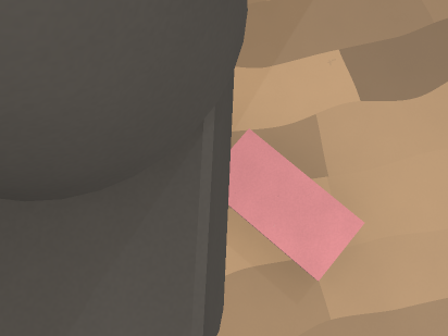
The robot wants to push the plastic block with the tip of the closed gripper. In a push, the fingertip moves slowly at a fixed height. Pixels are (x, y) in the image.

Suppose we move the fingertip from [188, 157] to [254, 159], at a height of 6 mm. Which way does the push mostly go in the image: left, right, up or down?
right

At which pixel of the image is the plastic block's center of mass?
[281, 205]

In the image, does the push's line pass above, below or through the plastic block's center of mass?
Above it

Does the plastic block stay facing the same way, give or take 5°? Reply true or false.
false
